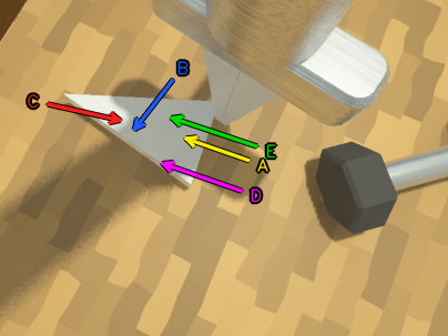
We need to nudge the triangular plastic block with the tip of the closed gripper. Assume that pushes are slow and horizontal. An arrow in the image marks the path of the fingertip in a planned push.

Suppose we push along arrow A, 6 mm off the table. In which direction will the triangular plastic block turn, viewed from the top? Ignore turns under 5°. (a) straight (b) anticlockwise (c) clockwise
a
